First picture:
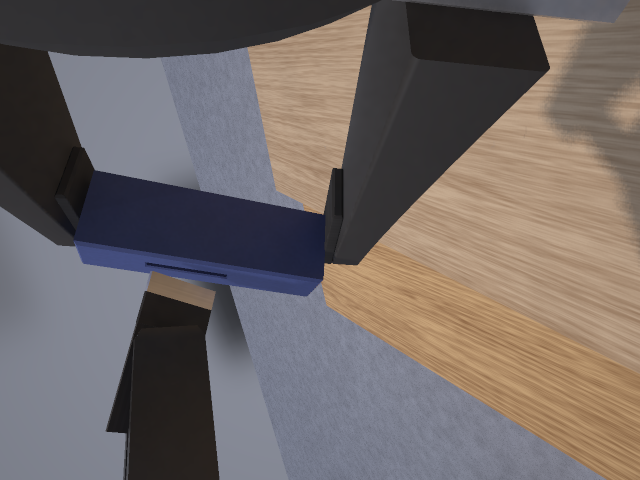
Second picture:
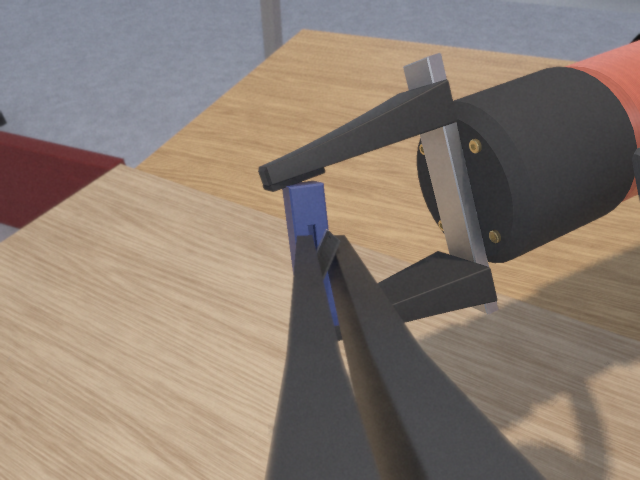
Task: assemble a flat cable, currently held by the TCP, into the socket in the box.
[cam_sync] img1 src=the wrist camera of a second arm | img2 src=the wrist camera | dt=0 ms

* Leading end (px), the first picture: (184, 281)
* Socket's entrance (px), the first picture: (187, 270)
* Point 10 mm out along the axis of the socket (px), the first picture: (178, 318)
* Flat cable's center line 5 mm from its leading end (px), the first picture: (178, 306)
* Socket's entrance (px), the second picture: (314, 249)
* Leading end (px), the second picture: (317, 250)
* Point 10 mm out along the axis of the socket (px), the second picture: (321, 256)
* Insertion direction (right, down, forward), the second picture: [-0.23, -0.17, 0.96]
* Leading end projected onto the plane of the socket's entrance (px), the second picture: (315, 249)
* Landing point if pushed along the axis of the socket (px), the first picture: (186, 270)

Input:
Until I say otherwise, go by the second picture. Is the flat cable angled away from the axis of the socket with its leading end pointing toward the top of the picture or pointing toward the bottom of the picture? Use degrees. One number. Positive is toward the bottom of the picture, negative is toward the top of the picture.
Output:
3

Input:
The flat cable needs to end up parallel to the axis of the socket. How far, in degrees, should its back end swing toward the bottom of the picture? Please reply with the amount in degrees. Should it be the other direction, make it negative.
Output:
3

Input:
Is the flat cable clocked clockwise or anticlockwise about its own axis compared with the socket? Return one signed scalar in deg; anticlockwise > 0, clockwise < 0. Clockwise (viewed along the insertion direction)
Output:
-30

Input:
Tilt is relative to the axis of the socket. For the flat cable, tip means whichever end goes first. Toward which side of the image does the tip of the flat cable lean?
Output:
Right

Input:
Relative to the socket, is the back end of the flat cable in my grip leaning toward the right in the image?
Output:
No

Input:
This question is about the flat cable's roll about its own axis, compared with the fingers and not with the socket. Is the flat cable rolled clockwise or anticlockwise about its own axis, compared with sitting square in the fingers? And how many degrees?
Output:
Clockwise, 23°
